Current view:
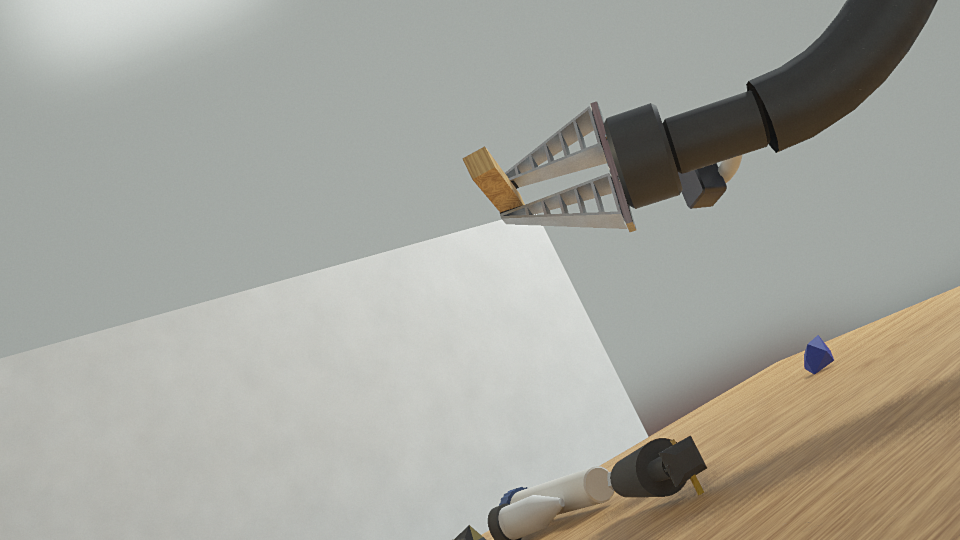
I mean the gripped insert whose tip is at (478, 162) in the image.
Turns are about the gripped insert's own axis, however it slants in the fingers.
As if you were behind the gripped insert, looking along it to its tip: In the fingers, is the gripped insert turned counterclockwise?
no

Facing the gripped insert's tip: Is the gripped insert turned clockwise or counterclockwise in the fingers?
counterclockwise

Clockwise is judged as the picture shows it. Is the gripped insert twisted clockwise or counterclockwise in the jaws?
counterclockwise
